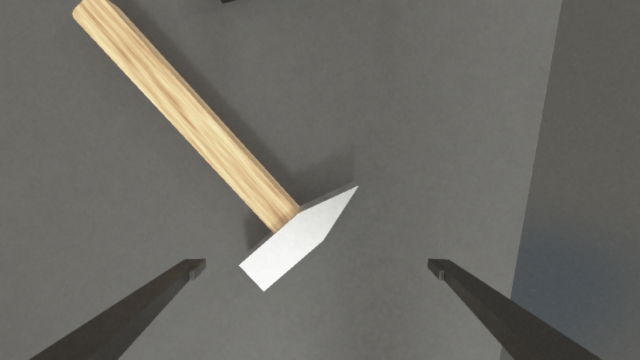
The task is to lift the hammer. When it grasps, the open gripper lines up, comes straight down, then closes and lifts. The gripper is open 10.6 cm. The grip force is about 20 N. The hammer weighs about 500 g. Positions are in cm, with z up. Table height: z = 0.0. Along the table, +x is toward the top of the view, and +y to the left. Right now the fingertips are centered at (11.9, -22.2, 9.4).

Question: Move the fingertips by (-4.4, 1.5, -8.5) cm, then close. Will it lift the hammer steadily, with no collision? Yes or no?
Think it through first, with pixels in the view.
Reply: Open fingertips: (231, 273) and (365, 273)
Their height above the table: 1.0 cm
Way in: clear.
The fingers overlap it by 1.7 cm from their tips.
They only catch its edge, so the first finger pushes it aside.
Answer: No

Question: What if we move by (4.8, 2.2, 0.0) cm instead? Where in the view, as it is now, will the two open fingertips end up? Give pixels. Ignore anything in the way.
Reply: (154, 161) and (385, 162)

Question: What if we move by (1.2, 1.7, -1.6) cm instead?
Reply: (185, 229) and (385, 229)
